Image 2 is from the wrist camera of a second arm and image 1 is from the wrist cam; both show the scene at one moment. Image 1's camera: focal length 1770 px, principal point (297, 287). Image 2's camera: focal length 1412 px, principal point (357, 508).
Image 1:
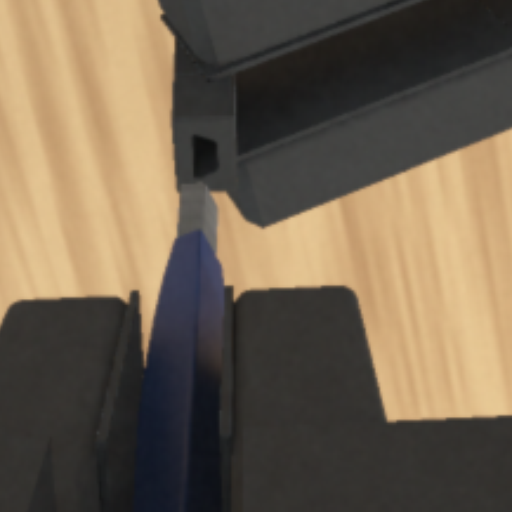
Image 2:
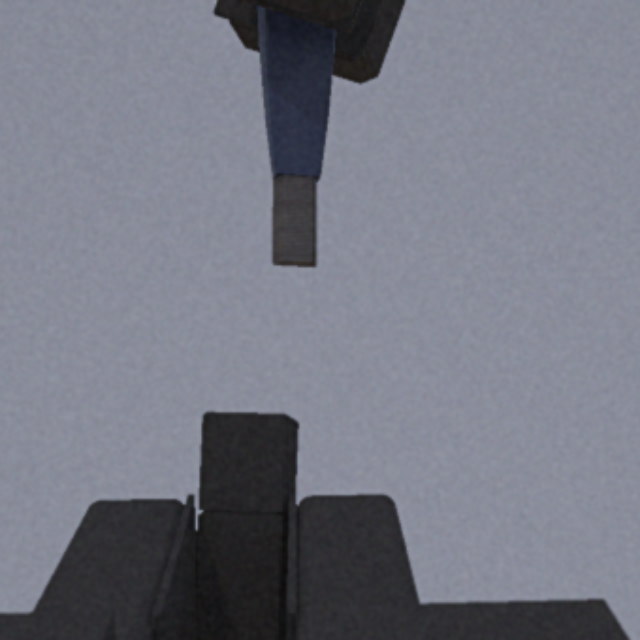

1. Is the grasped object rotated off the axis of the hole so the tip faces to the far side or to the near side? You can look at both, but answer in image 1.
near side

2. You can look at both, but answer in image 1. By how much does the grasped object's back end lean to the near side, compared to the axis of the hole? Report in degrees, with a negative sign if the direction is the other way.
-3

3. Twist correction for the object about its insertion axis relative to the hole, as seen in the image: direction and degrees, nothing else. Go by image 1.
clockwise 22°

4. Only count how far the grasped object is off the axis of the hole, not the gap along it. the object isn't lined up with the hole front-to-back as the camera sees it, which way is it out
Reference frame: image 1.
forward, toward the camera

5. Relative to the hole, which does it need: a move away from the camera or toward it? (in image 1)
away
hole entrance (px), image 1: (204, 156)
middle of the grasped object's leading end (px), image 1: (201, 199)
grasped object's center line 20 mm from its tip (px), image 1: (193, 327)
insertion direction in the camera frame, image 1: [-0.04, -0.54, 0.84]
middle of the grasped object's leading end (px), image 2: (296, 264)
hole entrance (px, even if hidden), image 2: (251, 415)
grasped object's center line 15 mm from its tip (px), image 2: (296, 121)
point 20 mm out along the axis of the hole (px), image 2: (259, 222)
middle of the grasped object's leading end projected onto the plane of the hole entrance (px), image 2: (290, 416)
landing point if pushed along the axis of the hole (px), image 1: (202, 121)
